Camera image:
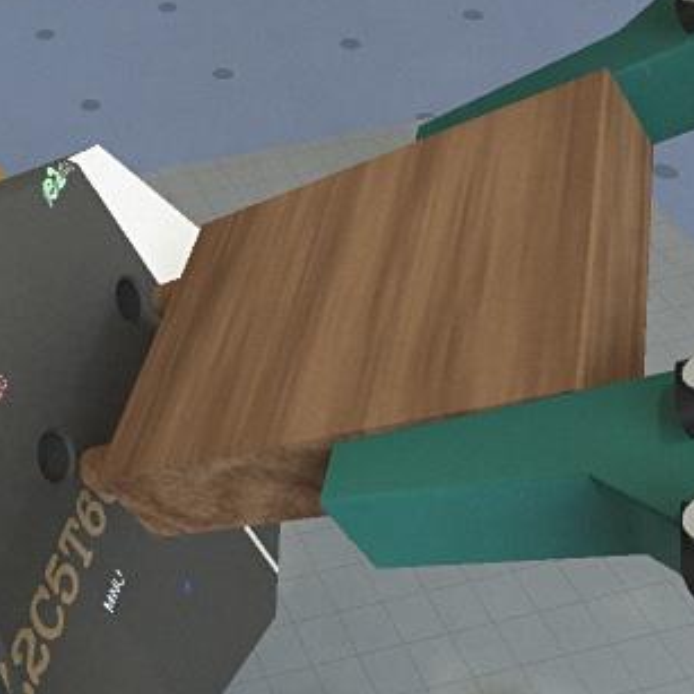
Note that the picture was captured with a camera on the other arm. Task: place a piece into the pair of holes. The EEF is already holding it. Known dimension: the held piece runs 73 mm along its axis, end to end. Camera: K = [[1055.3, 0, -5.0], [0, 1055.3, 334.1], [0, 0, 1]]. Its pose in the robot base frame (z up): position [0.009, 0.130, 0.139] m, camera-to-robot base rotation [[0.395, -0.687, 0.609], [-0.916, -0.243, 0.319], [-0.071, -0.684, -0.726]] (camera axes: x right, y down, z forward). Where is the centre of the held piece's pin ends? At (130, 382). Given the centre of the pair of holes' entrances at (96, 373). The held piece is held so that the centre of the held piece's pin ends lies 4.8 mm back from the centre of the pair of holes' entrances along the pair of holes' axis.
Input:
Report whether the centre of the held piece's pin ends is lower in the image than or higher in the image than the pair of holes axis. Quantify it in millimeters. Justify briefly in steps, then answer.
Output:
Tip at (130, 382), pair of holes at (96, 373)
Gap along the axis ≈ 4.8 mm
Pushed straight in, it lands at (105, 386)
Its miss has a component of 14.9 px toward the bottom of the picture
Scale that way ≈ 6.21 px/mm
Offset = 14.9 / 6.21 = 2.4 mm
Answer: 2.4 mm lower
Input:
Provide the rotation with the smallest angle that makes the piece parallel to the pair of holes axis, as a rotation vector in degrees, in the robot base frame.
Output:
[7, 1, 1]
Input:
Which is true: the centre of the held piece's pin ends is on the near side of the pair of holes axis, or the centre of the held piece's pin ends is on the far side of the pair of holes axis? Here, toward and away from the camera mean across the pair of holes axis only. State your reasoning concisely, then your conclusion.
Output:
Tip at (130, 382), pair of holes at (96, 373)
Gap along the axis ≈ 4.8 mm
Pushed straight in, it lands at (105, 386)
Its miss has a component of 6.9 px to the far side
Scale that way ≈ 3.69 px/mm
Offset = 6.9 / 3.69 = 1.9 mm
Answer: far side
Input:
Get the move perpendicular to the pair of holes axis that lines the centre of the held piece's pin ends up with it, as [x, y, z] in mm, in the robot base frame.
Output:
[0.1, 1.7, 2.5]
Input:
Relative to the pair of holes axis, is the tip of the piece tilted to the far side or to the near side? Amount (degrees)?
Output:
5° to the far side
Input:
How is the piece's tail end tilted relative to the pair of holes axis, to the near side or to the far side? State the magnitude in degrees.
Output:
5° to the near side
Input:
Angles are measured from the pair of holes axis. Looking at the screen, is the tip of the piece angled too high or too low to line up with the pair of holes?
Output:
Too low
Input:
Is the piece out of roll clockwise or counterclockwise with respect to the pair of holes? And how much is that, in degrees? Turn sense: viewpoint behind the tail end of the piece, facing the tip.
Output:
2° counterclockwise
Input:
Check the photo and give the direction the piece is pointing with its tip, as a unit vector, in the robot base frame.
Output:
[0.02, 0.77, -0.64]
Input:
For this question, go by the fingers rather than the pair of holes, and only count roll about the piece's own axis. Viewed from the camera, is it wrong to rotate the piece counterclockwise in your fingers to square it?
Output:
Yes
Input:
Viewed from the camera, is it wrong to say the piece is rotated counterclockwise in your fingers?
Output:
No
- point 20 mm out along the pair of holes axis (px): (203, 353)
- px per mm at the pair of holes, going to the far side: 3.7
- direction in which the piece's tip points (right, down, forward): [-0.65, 0.23, 0.72]
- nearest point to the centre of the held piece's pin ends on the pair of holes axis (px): (120, 368)
